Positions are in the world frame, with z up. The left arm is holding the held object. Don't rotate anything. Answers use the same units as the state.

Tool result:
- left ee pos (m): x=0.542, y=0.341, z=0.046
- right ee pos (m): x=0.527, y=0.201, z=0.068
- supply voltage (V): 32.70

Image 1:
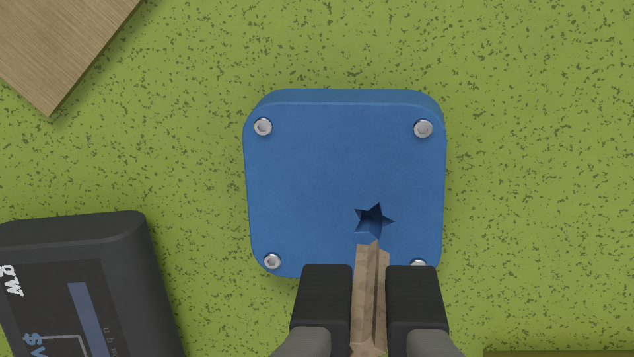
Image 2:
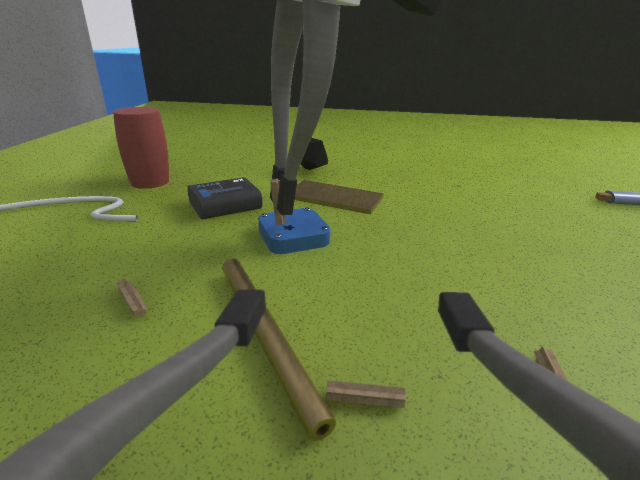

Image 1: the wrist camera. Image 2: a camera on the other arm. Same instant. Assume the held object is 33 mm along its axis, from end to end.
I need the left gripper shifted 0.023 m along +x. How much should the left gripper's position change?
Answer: x=0.023, y=0.000, z=0.000
